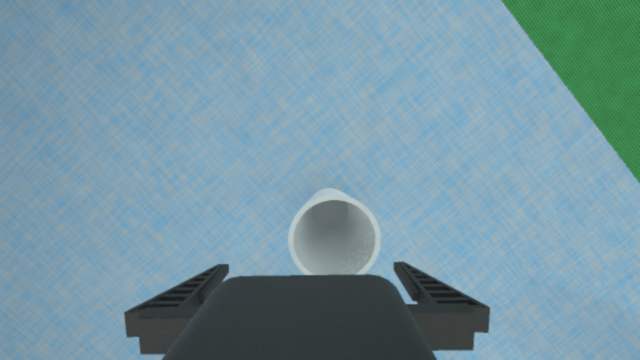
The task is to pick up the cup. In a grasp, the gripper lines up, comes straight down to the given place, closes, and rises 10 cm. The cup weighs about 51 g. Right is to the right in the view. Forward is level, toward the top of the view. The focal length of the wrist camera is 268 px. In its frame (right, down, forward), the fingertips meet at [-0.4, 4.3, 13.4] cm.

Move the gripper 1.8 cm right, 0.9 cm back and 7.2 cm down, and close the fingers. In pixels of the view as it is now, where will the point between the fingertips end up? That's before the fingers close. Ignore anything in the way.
[338, 236]

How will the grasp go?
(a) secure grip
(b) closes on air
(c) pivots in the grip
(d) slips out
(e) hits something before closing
a

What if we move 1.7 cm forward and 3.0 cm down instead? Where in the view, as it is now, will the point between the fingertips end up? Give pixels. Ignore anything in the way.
[312, 217]

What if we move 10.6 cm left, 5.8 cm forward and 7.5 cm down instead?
[173, 149]
